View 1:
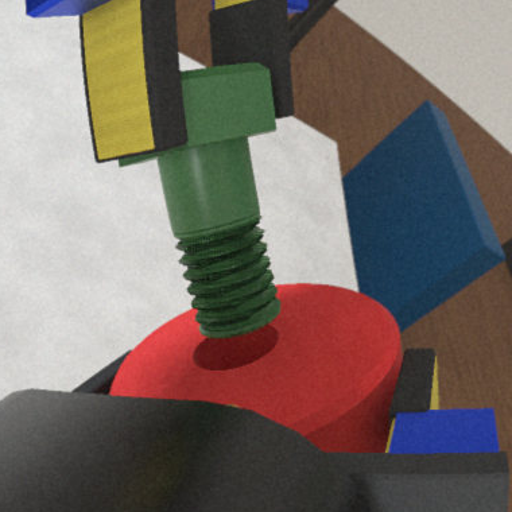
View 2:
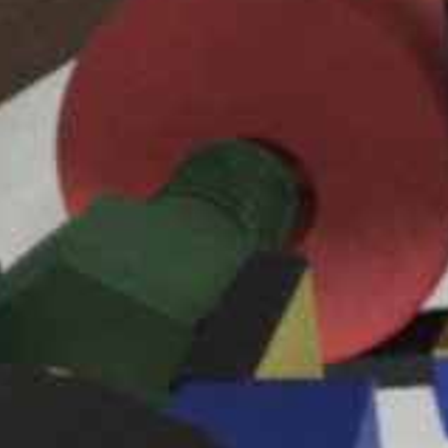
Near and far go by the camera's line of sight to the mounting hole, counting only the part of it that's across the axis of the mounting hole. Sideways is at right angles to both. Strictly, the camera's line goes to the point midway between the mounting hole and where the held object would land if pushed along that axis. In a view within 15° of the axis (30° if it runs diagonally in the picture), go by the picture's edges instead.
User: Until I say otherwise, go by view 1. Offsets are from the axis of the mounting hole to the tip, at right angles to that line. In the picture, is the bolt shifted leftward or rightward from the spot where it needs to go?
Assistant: It's shifted rightward.
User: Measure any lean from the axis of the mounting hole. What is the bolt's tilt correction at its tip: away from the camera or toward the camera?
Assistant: The tip needs 4.8° away from the camera.
